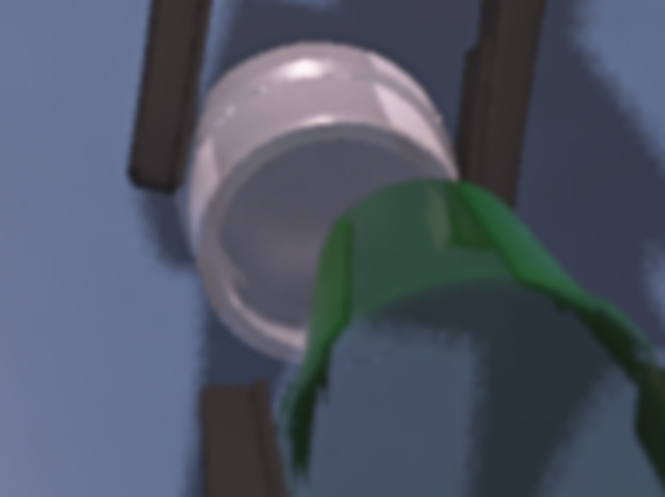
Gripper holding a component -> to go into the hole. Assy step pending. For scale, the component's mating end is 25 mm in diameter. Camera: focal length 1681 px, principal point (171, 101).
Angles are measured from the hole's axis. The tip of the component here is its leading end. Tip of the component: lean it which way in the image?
Left
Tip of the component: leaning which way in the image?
Right
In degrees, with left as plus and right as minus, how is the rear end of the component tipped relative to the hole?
+3°
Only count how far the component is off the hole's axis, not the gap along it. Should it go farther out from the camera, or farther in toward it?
Farther out from the camera, 1.5 mm.
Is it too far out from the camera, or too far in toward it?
Too far in toward the camera, 1.5 mm.
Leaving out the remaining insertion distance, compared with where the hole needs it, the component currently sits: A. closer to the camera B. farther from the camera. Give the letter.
A
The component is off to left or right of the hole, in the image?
Right
